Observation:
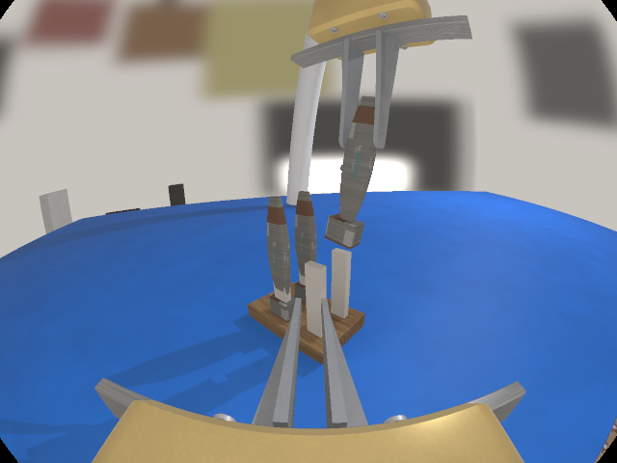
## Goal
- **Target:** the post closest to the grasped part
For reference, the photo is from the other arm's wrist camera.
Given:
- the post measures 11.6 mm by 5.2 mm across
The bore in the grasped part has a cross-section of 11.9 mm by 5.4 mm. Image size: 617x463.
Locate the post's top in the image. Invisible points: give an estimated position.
x=341, y=251
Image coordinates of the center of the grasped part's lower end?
x=342, y=241
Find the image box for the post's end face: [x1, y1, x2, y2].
[331, 247, 351, 254]
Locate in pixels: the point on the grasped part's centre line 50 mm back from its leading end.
x=359, y=158
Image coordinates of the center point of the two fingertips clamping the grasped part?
x=361, y=148
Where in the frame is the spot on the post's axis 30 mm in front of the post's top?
x=342, y=204
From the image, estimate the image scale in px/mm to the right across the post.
1.6
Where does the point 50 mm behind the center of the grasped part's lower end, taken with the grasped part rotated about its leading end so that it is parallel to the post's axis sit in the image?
x=341, y=156
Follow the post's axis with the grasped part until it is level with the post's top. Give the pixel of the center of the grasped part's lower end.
x=341, y=253
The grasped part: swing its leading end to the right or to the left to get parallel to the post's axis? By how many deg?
Right, 10.9°
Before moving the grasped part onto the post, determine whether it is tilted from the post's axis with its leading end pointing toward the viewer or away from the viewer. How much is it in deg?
Away, 3.6°
